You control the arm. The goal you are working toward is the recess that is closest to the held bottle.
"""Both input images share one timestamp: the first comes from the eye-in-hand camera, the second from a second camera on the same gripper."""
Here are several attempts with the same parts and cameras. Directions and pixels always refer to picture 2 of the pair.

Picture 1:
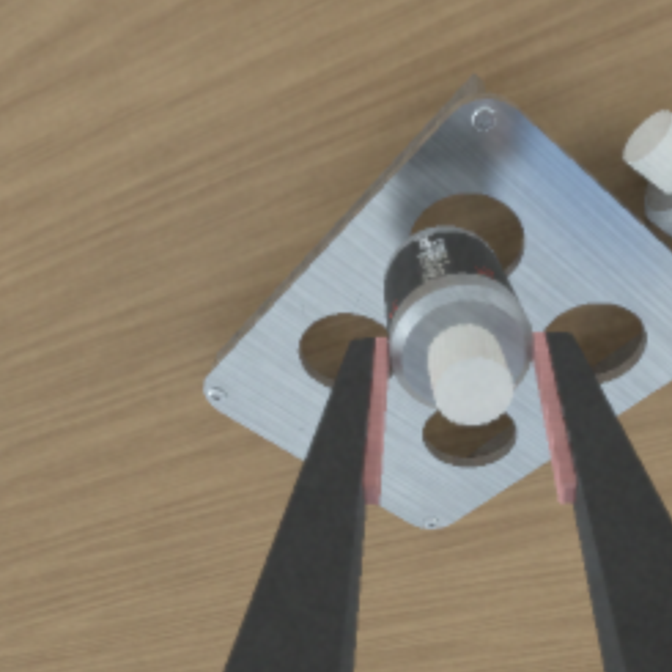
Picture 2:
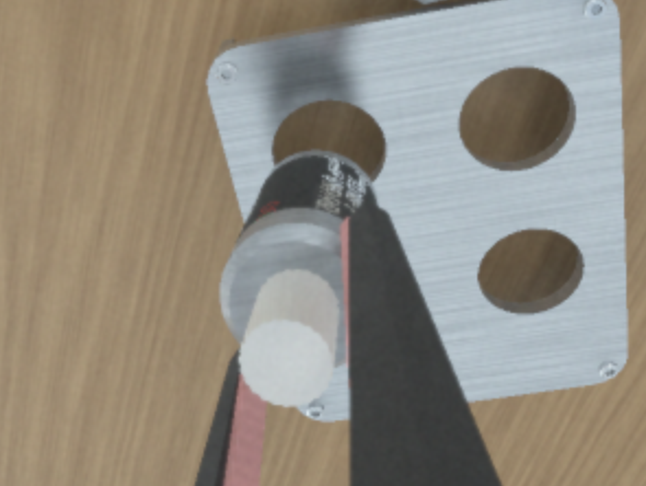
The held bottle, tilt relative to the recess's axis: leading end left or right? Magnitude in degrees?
5.1° right
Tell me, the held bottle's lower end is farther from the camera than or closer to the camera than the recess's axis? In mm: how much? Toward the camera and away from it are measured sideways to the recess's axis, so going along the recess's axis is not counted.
5.7 mm farther

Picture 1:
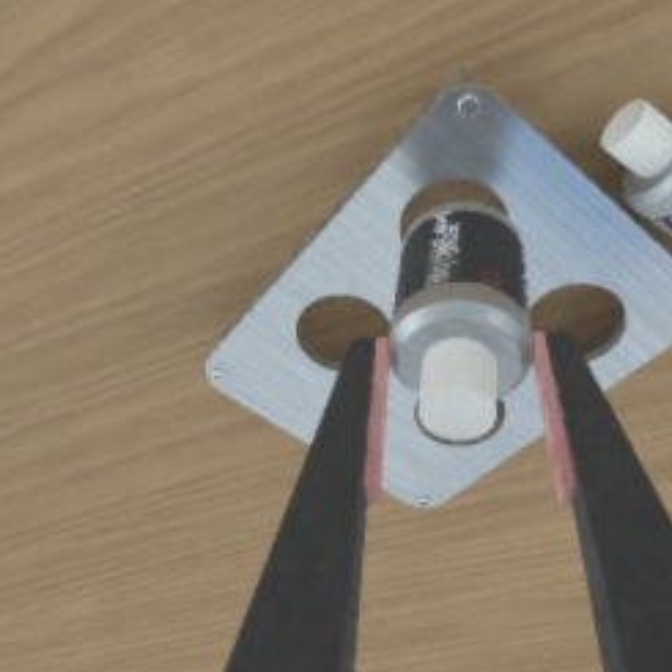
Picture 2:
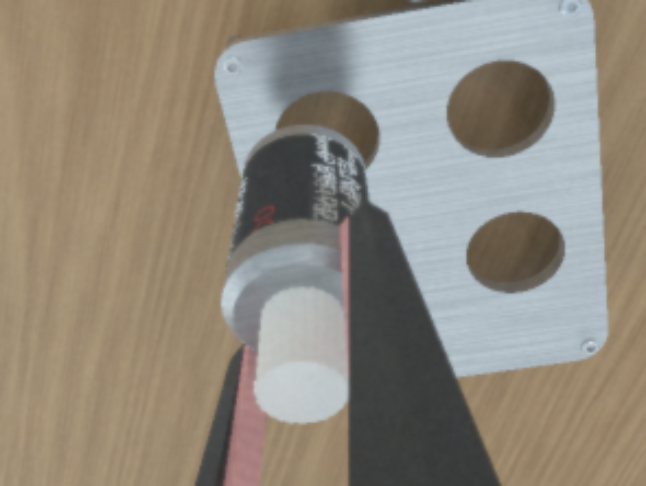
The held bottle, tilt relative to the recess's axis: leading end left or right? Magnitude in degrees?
1.6° left
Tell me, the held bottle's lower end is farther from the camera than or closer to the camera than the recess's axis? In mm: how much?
5.0 mm closer
